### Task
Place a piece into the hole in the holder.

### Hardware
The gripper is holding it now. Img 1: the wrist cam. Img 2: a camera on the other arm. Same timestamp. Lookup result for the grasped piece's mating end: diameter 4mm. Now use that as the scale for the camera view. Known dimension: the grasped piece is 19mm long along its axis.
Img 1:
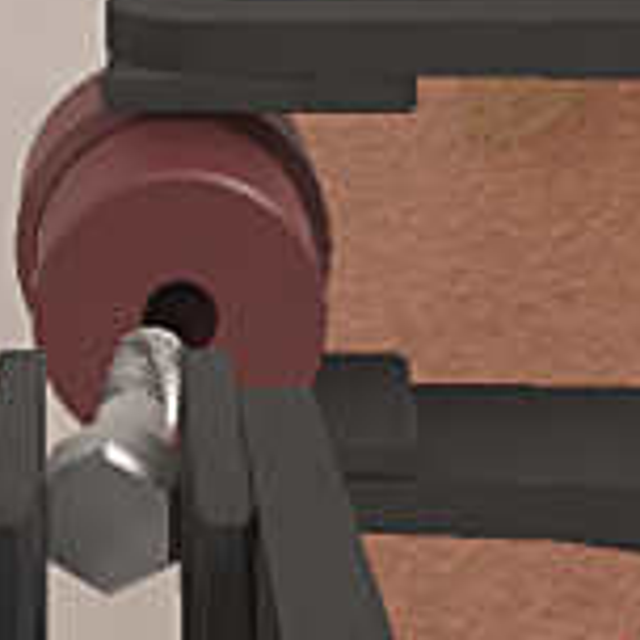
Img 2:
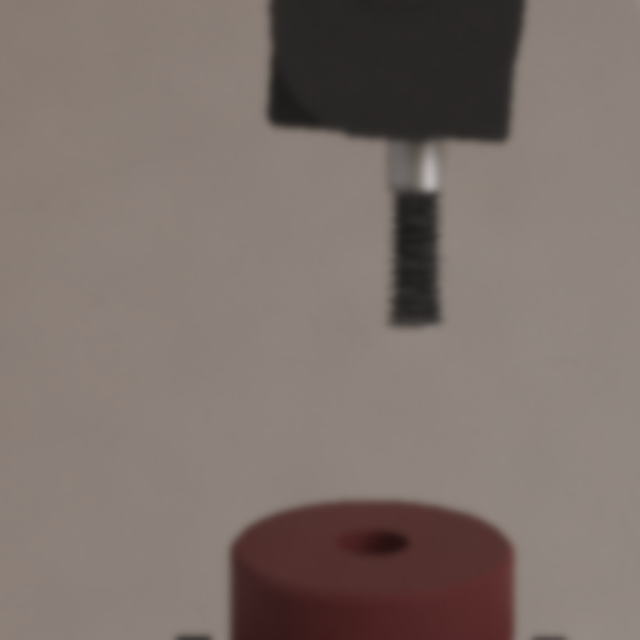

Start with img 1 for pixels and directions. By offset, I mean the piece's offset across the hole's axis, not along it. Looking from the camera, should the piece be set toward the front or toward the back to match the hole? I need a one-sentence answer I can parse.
It should be set toward the back.
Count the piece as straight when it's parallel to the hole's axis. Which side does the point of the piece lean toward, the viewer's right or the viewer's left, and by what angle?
The viewer's right, 7°
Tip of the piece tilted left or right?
Right
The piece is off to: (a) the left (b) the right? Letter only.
a
